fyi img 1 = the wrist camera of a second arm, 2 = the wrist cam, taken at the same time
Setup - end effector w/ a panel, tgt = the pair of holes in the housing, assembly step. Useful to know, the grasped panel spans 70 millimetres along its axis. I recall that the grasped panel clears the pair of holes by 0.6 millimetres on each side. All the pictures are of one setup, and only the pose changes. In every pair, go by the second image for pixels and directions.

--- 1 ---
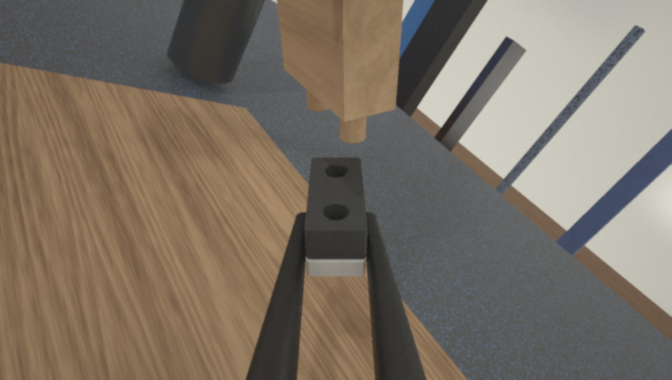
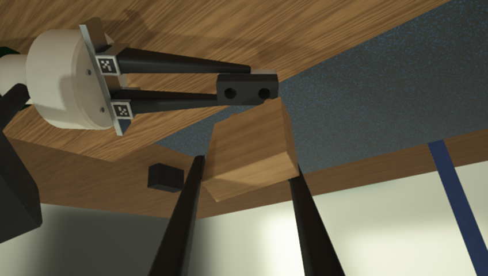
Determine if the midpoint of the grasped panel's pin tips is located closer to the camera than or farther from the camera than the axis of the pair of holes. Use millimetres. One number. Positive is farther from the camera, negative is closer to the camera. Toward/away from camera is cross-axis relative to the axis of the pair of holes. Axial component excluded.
-1
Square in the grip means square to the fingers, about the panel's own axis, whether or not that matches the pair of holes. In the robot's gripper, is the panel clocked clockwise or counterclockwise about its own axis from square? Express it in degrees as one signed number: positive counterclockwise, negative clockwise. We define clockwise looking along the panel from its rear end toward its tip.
+26
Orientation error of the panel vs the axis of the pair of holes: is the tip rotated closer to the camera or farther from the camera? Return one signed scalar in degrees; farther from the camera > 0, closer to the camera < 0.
+1

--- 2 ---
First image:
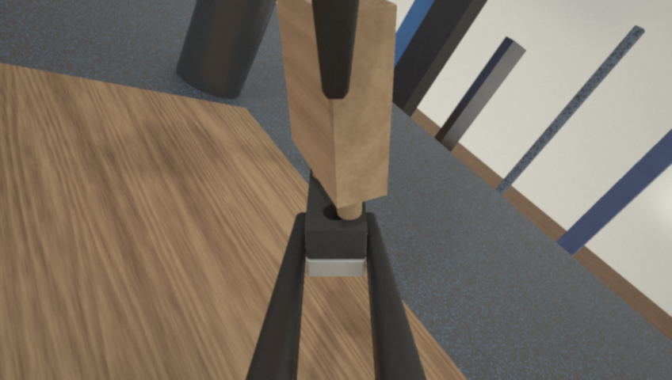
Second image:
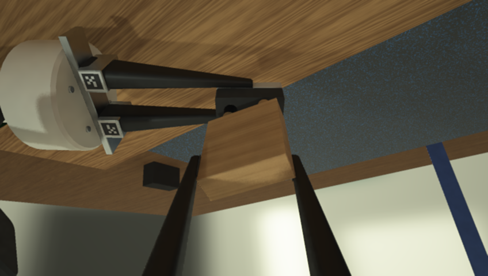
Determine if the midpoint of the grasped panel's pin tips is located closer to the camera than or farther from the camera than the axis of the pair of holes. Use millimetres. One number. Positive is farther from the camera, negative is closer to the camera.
0
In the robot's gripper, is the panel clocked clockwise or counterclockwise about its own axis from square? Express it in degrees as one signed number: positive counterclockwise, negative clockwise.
+22
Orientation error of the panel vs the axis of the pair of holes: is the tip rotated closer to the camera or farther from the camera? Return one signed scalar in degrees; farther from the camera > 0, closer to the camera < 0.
+2

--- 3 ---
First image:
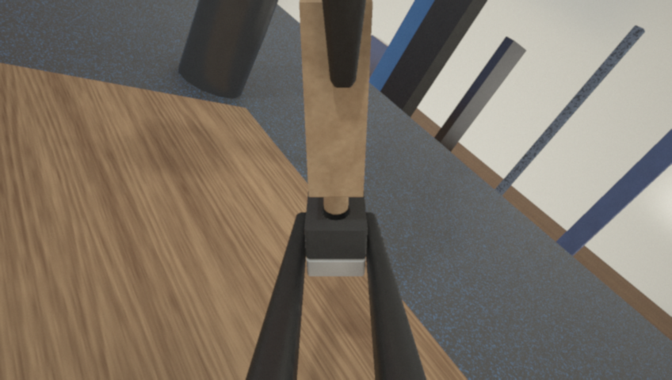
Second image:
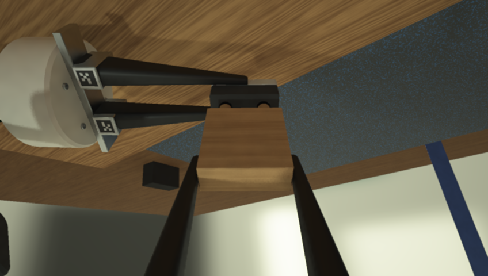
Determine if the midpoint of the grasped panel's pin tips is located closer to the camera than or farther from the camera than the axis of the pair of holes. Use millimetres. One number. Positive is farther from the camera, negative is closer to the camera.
0
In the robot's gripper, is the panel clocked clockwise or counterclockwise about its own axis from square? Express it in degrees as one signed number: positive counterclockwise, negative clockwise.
0
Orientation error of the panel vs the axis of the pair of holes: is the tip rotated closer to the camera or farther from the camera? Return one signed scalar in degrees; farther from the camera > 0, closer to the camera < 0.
0

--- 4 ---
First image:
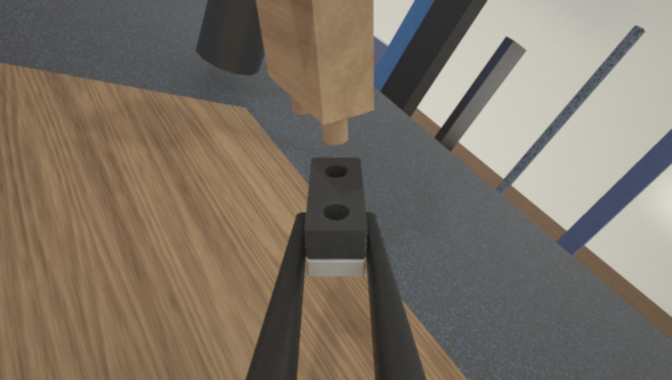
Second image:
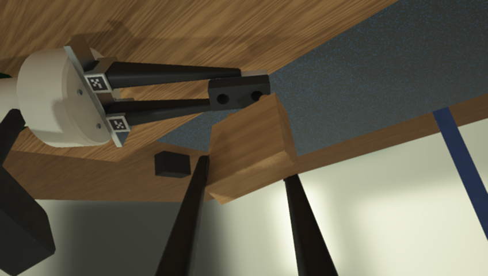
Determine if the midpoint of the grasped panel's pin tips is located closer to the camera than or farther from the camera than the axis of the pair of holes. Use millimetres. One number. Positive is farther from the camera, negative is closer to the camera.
-7
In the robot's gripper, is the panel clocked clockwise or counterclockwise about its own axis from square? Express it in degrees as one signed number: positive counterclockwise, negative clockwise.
+32
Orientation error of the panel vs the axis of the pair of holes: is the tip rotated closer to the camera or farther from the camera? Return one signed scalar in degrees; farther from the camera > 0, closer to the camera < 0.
+4

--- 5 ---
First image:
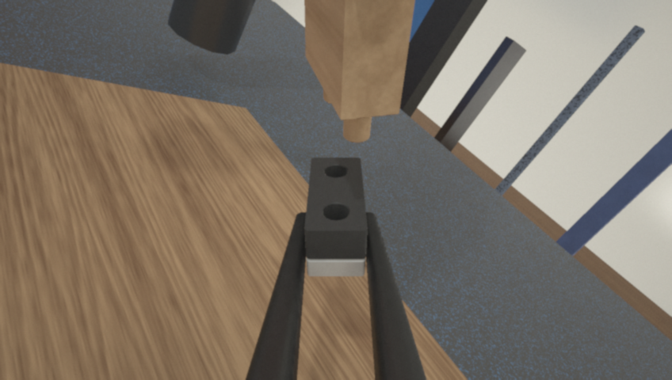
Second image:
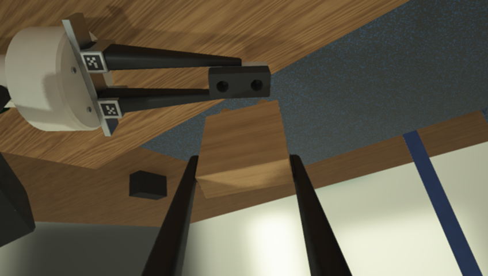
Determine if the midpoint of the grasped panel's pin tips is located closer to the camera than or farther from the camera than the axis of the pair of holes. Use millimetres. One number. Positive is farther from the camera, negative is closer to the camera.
+3
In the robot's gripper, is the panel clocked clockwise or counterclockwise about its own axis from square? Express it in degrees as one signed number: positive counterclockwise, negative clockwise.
+15
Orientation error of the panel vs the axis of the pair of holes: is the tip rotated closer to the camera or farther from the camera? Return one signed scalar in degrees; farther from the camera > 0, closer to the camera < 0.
-1
